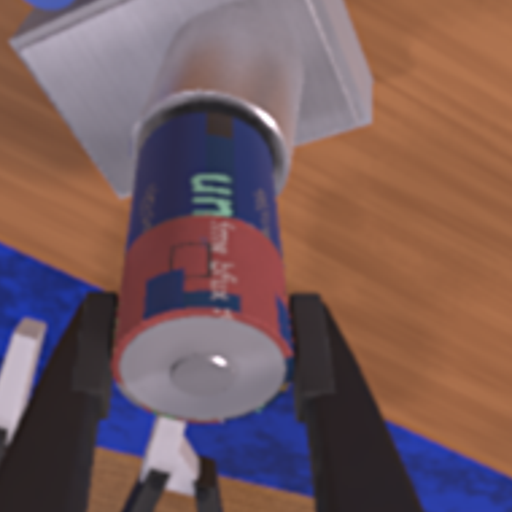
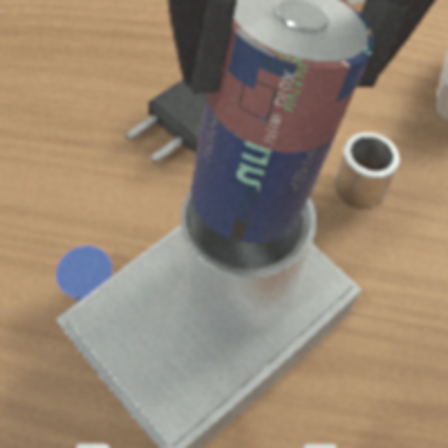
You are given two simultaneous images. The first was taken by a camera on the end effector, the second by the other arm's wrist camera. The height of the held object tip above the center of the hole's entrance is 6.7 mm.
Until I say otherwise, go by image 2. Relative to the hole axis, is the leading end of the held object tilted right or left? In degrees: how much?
8° left

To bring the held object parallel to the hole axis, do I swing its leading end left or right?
Right

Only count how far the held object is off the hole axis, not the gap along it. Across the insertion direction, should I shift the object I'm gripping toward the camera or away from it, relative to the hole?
I should shift it toward the camera.

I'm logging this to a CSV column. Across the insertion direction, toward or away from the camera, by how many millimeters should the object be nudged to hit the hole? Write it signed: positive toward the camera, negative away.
2.3

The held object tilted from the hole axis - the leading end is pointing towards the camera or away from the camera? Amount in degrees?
6° towards
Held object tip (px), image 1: [204, 171]
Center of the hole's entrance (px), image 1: [208, 162]
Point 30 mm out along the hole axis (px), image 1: [185, 244]
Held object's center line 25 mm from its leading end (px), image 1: [203, 239]
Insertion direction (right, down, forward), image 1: [0.19, -0.71, 0.68]
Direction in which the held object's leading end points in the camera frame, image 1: [0.02, -0.69, 0.72]
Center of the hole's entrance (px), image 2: [248, 215]
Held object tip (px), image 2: [247, 196]
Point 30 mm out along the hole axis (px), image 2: [253, 151]
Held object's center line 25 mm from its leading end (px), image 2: [265, 135]
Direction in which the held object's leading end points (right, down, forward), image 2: [-0.13, 0.53, 0.84]
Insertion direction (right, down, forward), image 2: [0.02, 0.47, 0.88]
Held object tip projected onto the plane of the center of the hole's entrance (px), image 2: [246, 208]
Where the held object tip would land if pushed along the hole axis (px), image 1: [208, 154]

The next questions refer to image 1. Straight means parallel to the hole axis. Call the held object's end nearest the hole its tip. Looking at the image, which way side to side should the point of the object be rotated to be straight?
Right

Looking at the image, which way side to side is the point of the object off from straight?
Left
